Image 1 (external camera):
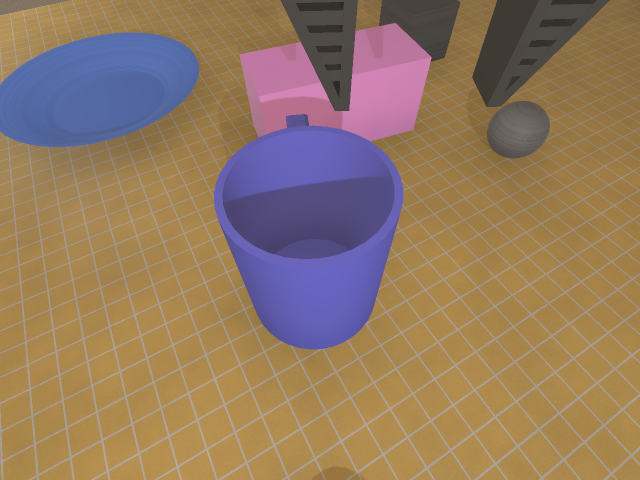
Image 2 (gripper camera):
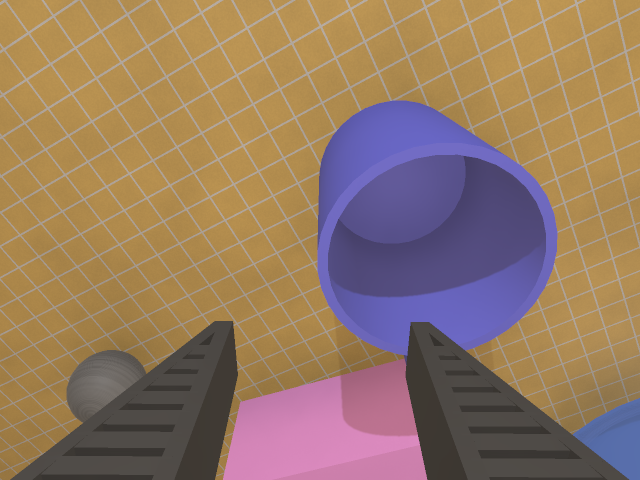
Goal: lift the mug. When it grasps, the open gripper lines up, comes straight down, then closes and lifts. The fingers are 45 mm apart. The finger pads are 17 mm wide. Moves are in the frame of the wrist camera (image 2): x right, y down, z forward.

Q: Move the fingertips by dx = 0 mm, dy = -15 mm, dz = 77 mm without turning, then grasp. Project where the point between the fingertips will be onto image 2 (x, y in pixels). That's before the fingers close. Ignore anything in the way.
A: (320, 271)

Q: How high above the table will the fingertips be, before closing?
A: 53 mm

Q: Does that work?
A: No
